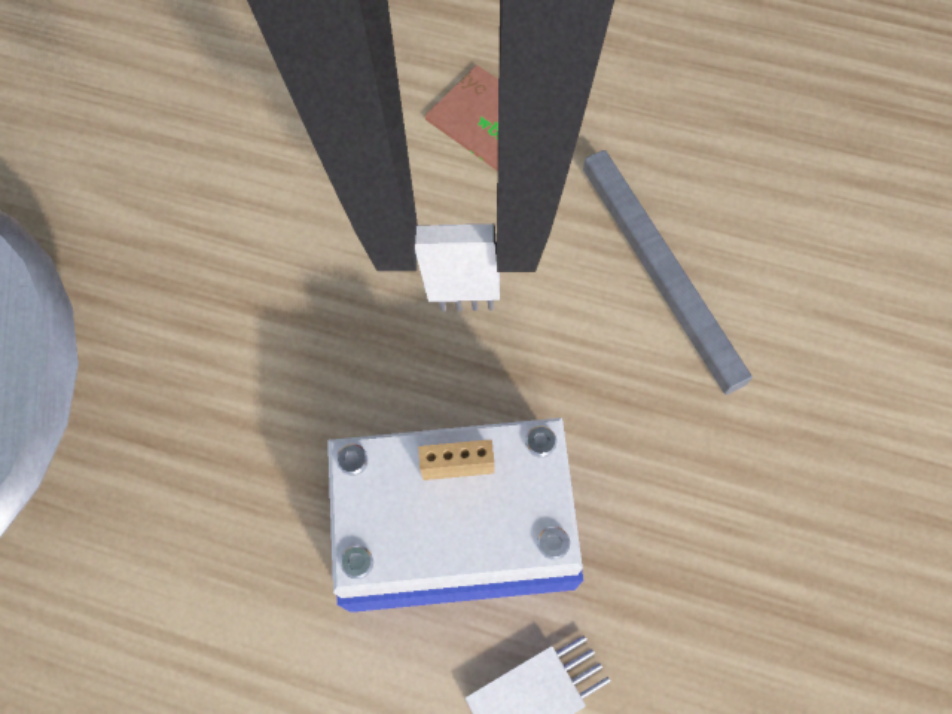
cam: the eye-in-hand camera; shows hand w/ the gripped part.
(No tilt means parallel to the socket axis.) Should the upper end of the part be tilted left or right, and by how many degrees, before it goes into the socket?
Right, 3 degrees
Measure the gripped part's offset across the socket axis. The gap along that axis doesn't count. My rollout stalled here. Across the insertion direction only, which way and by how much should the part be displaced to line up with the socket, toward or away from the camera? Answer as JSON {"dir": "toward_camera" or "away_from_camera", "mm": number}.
{"dir": "toward_camera", "mm": 32.3}
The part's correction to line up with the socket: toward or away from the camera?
Toward
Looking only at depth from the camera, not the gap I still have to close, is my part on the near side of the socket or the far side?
It's on the far side.
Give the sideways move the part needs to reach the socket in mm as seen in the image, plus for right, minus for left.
-5.1 mm
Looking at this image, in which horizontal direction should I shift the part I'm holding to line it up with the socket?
To the left.
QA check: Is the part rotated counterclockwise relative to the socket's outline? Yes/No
No
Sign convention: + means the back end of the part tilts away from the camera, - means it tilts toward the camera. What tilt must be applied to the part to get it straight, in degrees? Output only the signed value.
-3
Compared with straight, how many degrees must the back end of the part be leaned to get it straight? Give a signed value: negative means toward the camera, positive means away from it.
-3°
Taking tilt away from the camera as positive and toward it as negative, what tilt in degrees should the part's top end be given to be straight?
-3°
